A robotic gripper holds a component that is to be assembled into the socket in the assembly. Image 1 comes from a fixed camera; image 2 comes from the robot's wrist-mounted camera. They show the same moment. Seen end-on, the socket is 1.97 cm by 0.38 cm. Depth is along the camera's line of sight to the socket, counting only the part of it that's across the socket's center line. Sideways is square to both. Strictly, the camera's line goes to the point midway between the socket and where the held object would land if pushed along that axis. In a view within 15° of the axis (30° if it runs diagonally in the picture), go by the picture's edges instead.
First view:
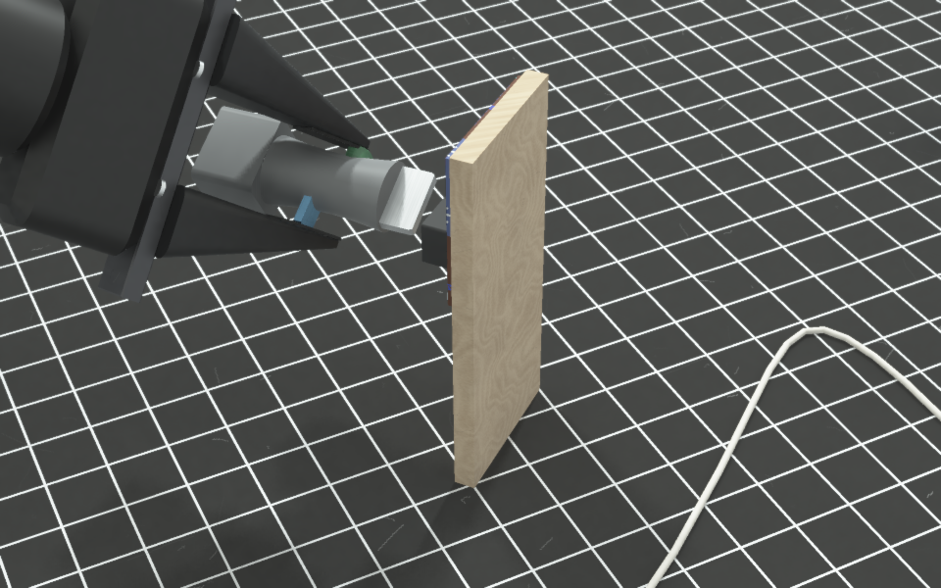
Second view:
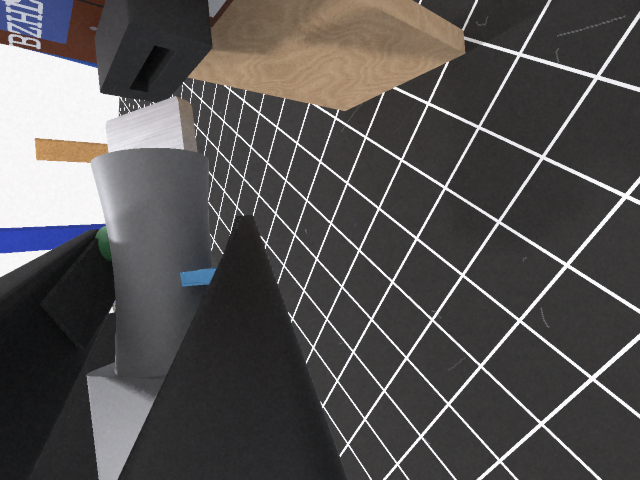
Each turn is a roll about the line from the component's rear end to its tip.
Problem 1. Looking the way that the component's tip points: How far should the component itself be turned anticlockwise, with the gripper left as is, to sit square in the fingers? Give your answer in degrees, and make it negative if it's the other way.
-19
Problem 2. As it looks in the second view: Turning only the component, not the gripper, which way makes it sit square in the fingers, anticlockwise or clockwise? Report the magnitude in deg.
Clockwise, 19°
